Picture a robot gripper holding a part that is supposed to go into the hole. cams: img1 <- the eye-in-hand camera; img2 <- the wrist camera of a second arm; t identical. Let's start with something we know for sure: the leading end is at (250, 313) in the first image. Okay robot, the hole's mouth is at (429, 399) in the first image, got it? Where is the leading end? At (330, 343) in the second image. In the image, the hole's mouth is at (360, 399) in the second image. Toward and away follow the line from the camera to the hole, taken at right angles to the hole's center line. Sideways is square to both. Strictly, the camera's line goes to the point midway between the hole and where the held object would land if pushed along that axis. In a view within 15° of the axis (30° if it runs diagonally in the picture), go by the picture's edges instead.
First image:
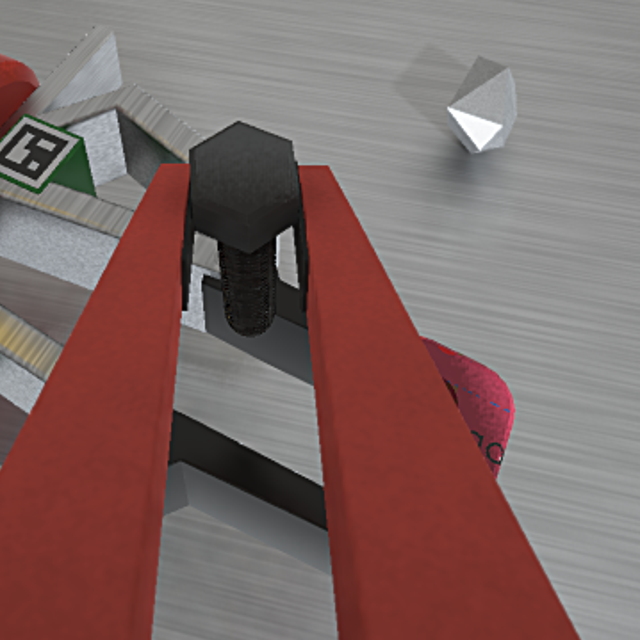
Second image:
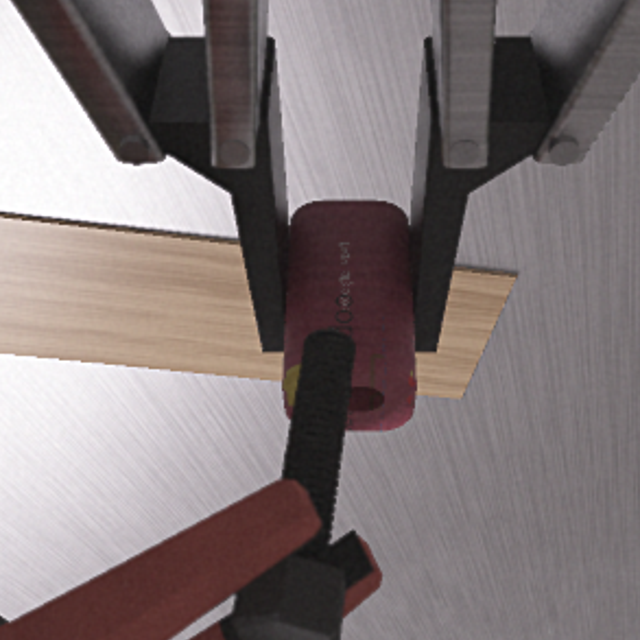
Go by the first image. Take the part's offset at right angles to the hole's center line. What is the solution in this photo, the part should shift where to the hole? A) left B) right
B
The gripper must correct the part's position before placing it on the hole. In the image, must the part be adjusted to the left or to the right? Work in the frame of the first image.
To the right
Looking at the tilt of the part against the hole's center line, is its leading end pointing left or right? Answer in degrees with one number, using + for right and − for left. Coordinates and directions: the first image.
+2
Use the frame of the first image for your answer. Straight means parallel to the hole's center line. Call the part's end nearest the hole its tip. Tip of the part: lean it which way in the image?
Left
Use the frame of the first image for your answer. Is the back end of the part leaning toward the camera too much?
Yes
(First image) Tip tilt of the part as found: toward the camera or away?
As found, the tip is tilted 6° away from the camera.
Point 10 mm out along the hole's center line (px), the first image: (443, 373)
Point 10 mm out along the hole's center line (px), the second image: (360, 448)
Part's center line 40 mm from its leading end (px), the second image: (290, 605)
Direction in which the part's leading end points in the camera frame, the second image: [0.11, -0.82, 0.56]
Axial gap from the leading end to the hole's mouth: 8.6 mm
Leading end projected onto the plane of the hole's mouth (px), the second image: (331, 297)
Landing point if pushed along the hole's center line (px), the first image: (247, 337)
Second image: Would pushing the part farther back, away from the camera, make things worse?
No
